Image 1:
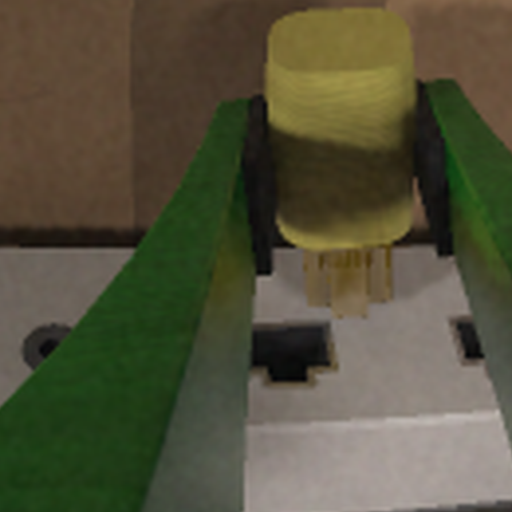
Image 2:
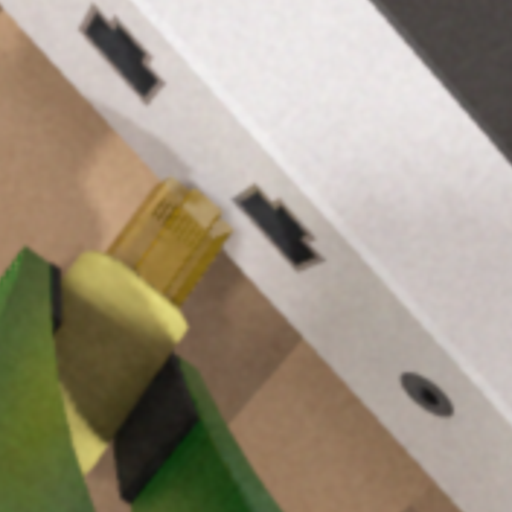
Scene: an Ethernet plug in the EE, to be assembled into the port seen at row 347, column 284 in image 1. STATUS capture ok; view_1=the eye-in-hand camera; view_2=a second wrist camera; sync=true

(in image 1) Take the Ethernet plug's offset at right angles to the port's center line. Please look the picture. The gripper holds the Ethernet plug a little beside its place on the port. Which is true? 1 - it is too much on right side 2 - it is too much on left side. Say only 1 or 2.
1

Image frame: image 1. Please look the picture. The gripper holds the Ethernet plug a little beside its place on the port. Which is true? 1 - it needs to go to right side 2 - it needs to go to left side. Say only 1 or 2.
2

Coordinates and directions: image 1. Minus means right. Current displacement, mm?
-7 mm

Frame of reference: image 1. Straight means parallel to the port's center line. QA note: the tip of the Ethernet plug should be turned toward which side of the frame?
Left

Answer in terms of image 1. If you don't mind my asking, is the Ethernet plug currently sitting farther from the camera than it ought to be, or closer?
farther

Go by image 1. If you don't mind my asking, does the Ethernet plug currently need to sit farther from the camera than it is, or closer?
closer

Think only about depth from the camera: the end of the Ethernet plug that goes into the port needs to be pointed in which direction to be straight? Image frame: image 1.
Toward the camera

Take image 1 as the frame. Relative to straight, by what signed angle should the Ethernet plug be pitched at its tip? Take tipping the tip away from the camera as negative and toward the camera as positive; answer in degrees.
+3°
